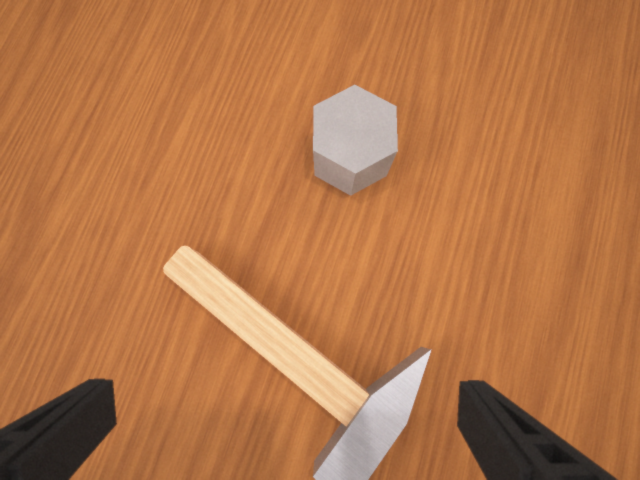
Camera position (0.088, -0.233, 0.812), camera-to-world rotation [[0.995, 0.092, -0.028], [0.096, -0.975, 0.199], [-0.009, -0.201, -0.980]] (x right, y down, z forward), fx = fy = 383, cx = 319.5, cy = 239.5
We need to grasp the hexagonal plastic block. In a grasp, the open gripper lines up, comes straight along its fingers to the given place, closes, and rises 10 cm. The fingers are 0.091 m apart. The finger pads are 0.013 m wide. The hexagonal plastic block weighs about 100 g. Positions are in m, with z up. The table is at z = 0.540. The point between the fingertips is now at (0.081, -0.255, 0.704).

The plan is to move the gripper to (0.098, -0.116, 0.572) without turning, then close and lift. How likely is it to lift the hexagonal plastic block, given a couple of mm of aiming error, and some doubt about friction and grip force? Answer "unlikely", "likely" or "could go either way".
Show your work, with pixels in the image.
Open fingertips: (286, 144) and (421, 143)
Their height above the table: 0.032 m
Way in: clear.
The fingers overlap it by 0.016 m from their tips.
Width at the pads: 0.053 m
Once gripped, the pads press on it head-on.
Weight: about 100 g
Center of mass: (352, 143)
The pads can hold that.
Answer: likely
